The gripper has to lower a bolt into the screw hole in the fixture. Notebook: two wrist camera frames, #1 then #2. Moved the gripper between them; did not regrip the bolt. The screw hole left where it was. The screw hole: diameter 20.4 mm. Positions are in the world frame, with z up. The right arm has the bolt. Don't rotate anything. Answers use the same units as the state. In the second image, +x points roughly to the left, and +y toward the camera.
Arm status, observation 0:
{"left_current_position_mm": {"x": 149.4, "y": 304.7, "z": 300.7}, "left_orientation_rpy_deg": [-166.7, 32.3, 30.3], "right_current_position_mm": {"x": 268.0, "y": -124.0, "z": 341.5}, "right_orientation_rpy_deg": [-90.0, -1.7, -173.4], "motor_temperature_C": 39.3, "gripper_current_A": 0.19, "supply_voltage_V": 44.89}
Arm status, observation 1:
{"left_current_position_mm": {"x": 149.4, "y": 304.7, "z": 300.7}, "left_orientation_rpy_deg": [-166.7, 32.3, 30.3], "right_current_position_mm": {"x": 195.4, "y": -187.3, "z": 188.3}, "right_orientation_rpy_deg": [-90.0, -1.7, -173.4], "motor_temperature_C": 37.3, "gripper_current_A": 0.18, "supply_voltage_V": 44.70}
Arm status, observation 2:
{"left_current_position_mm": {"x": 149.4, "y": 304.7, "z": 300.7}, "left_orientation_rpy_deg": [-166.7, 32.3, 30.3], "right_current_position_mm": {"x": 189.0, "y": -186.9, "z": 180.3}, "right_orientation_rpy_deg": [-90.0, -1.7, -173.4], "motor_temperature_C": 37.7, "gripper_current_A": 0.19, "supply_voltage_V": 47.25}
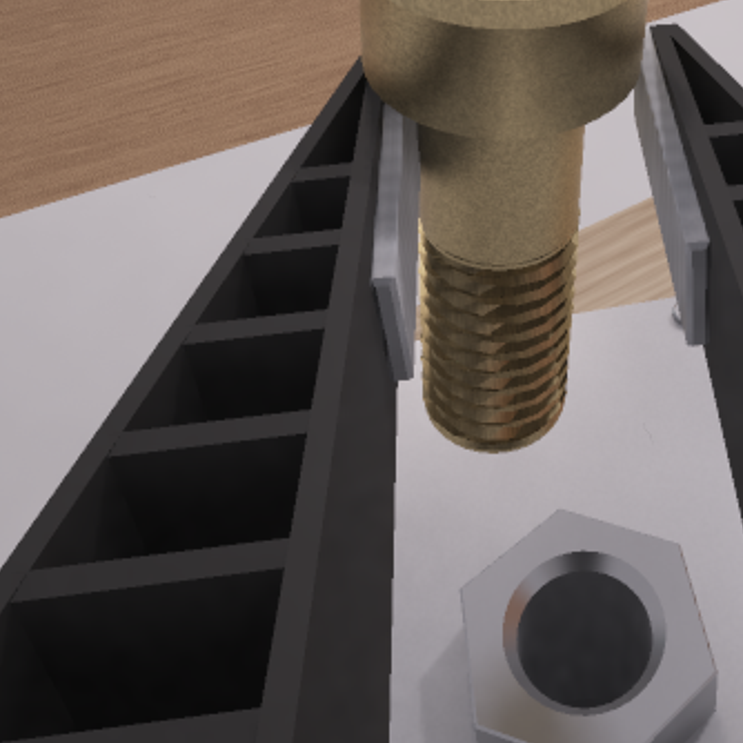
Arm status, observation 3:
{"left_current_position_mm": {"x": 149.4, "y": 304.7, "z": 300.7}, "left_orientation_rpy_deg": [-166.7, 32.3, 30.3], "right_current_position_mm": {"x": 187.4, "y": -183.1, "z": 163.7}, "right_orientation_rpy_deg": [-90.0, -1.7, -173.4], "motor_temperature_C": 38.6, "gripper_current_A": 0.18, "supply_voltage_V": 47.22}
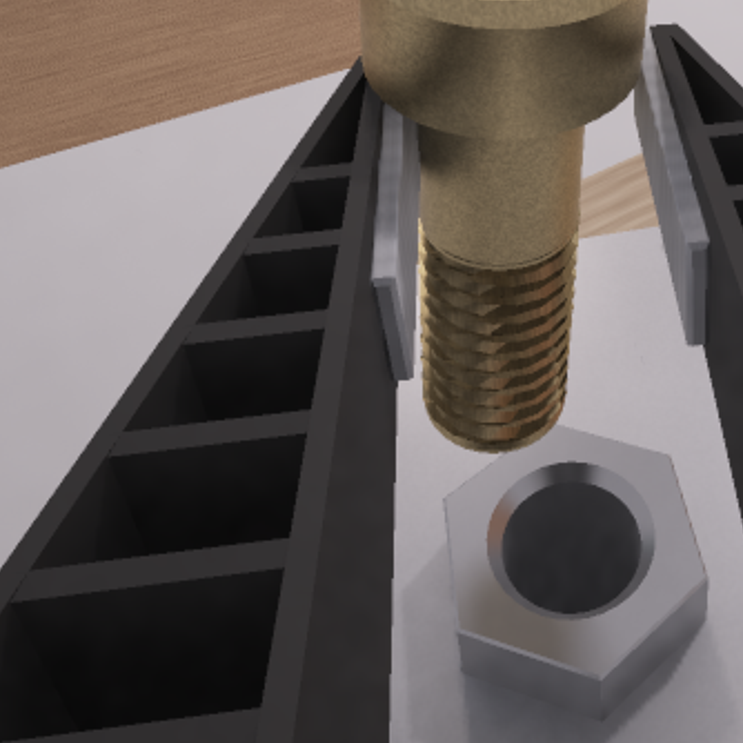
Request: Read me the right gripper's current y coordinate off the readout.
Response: -183.1 mm
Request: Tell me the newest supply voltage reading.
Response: 47.22 V
